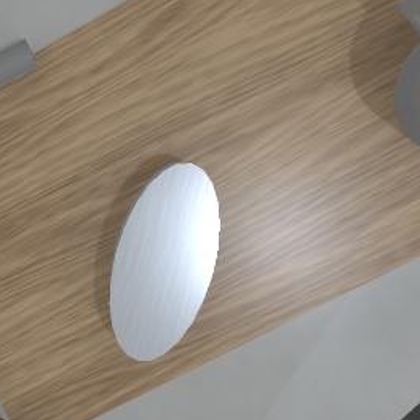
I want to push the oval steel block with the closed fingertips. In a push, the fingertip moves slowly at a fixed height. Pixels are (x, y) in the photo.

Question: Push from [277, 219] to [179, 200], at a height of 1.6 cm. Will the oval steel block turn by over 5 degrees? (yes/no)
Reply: yes
